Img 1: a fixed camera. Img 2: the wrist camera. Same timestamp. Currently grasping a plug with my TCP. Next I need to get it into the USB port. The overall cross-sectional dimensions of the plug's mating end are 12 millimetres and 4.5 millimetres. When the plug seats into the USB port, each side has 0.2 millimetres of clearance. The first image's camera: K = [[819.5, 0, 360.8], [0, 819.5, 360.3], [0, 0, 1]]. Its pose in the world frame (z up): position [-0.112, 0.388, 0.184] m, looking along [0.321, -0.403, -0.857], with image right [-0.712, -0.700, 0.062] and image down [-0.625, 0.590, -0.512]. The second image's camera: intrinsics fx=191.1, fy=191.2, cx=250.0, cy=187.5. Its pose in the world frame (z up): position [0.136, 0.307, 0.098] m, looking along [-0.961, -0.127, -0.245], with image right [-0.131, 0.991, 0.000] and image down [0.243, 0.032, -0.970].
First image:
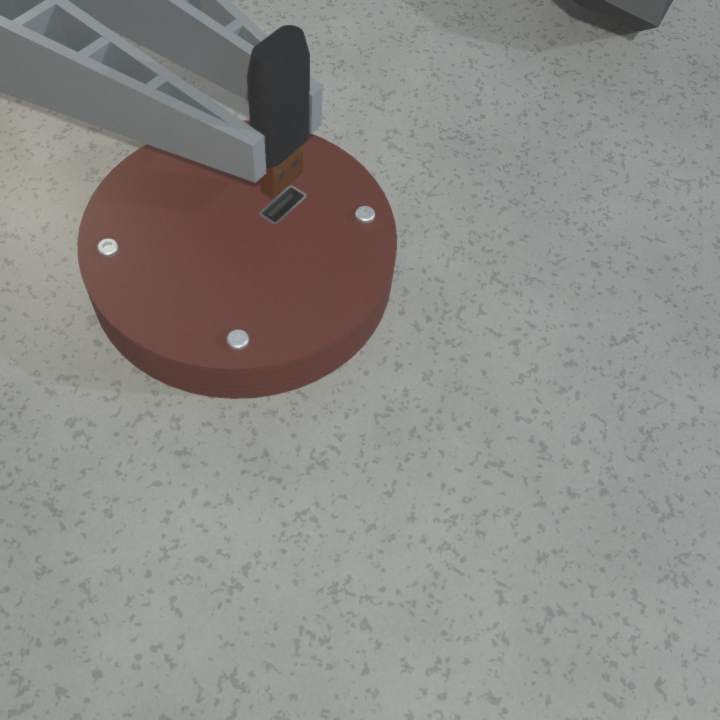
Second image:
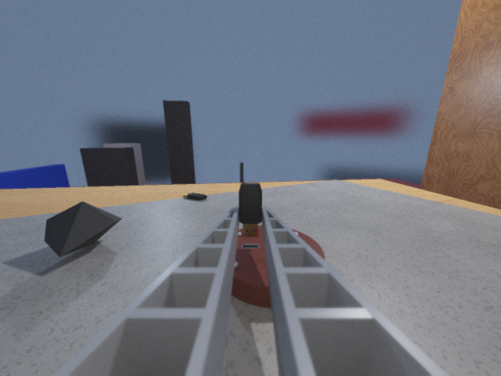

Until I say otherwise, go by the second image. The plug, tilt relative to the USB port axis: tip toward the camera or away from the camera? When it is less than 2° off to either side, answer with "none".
none

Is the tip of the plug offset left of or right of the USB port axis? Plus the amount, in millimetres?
Right, 0.1 mm

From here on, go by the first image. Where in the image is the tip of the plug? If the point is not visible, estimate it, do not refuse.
[282, 180]

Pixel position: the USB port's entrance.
[283, 204]

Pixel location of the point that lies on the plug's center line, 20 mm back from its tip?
[280, 122]

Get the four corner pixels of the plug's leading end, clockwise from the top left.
[260, 189], [290, 163], [303, 171], [273, 198]

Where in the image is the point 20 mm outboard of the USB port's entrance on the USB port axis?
[281, 150]

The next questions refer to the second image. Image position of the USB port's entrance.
[250, 246]

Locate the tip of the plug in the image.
[250, 236]

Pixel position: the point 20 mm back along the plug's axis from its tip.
[250, 212]

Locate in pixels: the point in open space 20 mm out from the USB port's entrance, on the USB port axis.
[250, 223]

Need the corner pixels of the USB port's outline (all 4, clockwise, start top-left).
[242, 244], [258, 244], [258, 247], [242, 247]

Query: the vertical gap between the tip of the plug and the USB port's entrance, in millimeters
9.1 mm

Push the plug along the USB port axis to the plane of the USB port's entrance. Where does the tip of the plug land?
[250, 246]

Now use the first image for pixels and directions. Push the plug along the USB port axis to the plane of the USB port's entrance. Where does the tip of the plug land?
[282, 204]
